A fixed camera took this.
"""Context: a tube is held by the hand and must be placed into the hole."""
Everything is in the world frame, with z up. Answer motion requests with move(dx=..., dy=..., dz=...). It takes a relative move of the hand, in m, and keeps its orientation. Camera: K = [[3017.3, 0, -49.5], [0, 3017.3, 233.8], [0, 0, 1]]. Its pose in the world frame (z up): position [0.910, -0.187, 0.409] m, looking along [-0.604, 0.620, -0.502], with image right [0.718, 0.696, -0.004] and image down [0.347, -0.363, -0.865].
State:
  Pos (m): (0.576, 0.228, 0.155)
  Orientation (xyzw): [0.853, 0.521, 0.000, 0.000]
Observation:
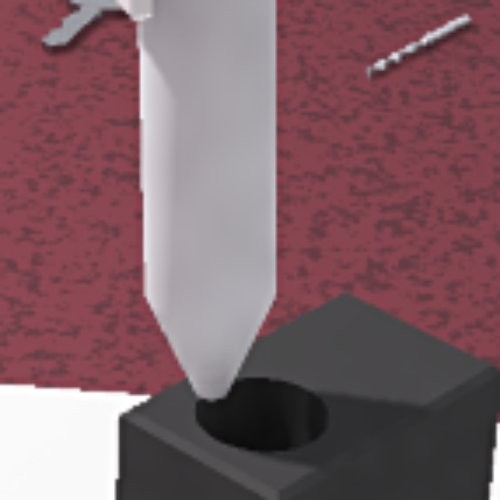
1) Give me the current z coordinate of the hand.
0.155
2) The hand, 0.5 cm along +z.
move(dx=0.000, dy=0.000, dz=0.005)
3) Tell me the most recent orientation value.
[0.853, 0.521, 0.000, 0.000]
